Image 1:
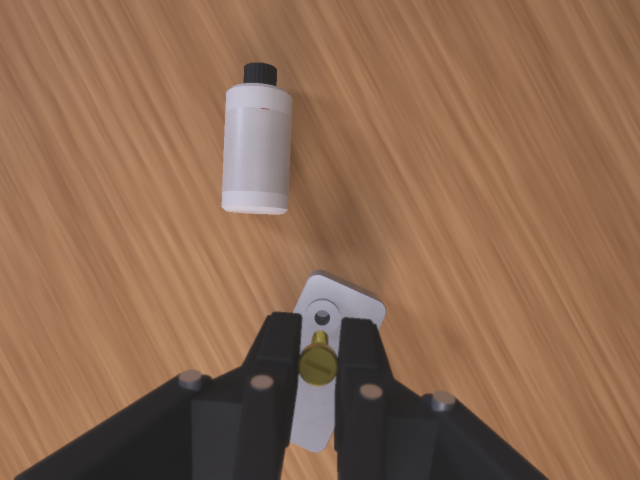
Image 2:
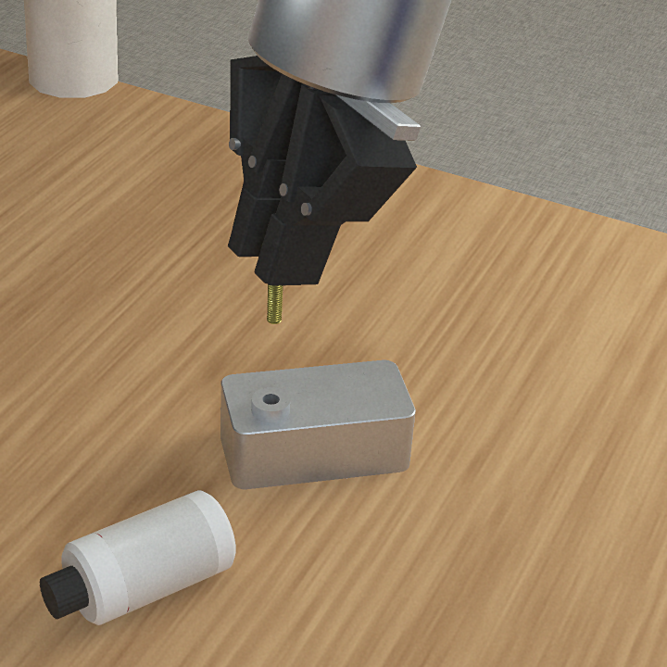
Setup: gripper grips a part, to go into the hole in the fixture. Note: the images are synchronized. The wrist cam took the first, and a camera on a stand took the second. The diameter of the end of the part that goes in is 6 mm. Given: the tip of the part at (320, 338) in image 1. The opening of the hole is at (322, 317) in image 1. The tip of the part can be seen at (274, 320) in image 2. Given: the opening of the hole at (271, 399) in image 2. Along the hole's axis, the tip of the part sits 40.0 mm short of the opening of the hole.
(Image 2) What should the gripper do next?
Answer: It's lined up and straight, so slide it straight in.
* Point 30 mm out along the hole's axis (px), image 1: (321, 332)
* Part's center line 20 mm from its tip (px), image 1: (319, 352)
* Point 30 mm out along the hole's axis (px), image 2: (273, 340)
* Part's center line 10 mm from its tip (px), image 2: (274, 299)
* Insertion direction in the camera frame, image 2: [-0.05, 0.81, 0.59]
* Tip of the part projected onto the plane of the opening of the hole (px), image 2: (271, 399)
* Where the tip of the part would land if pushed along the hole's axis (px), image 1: (321, 318)
